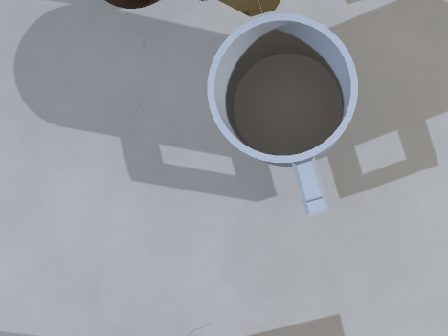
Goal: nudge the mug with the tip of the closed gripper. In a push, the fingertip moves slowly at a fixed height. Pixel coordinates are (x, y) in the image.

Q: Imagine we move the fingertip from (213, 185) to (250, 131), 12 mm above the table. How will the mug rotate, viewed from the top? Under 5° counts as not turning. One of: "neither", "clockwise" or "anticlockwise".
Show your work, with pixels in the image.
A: In the image, it goes mostly up.
The center of mass is at (288, 110). Projected to the push's height, it's at (290, 114).
The push's line passes left of the center of mass.
Pushing up, left of the center of mass, turns it clockwise.
Answer: clockwise
